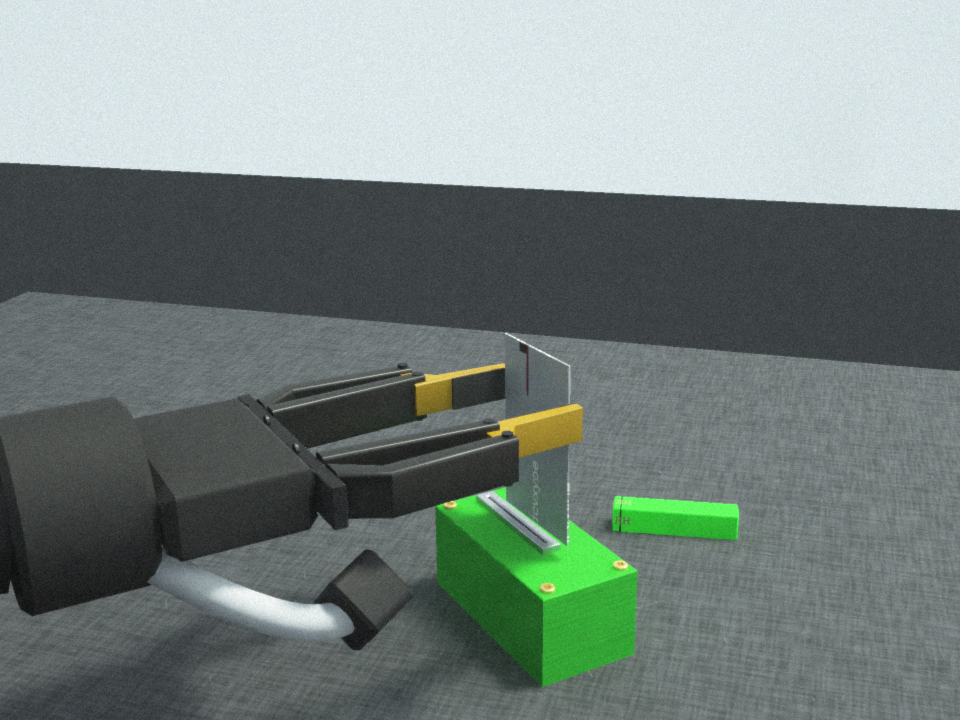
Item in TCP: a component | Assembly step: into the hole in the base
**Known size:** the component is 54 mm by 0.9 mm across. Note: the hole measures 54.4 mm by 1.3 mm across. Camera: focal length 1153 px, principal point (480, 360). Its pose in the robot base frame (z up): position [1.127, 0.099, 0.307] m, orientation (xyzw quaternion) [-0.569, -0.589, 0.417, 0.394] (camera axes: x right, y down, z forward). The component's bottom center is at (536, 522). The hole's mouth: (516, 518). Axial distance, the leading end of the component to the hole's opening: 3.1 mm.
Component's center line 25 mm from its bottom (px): (536, 474)
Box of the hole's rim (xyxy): [488, 496, 546, 541]
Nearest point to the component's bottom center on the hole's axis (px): (516, 512)
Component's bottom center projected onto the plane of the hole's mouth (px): (536, 528)
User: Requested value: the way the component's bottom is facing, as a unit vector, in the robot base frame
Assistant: [0.02, 0.01, -1.00]
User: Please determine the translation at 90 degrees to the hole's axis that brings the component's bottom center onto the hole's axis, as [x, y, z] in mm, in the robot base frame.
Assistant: [-10.7, -9.4, 0.0]
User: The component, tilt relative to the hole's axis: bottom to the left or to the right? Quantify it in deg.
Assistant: 0°
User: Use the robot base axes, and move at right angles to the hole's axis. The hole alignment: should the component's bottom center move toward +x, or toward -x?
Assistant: -x
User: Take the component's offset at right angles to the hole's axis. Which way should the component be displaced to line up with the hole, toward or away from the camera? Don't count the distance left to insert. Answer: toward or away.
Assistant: away
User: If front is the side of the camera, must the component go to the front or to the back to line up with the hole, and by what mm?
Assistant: To the back, 10.7 mm.
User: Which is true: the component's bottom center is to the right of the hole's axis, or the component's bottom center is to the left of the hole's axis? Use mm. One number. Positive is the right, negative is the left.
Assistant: +9.3
